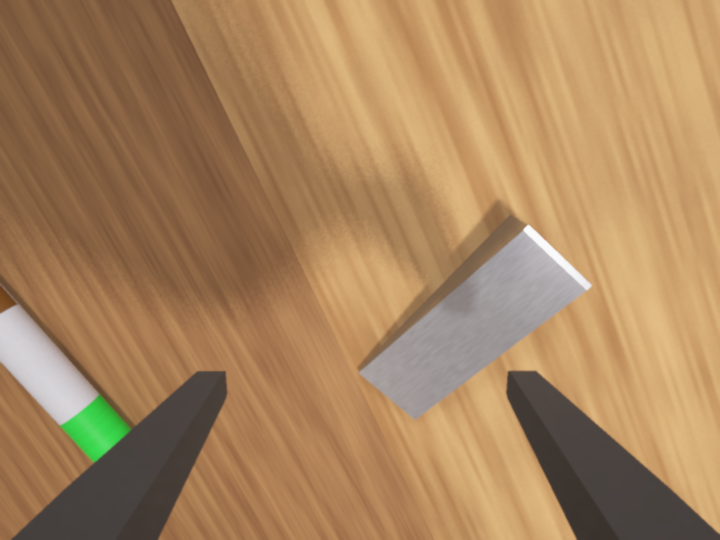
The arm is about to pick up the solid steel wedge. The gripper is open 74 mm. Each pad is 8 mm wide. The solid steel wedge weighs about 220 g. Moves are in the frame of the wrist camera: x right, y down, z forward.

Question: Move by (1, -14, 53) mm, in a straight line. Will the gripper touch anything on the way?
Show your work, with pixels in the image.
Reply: Path of the gripper's tip: (366, 382) to (366, 313)
Height above the table: 54 mm to -1 mm
After 40 mm, a finger hits the solid steel wedge at (492, 320).
Answer: Yes.

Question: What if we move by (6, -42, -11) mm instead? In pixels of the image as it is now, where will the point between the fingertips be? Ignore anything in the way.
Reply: (392, 220)

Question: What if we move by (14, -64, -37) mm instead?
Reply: (437, 96)

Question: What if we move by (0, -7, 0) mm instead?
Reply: (366, 356)

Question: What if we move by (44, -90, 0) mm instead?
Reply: (531, 43)
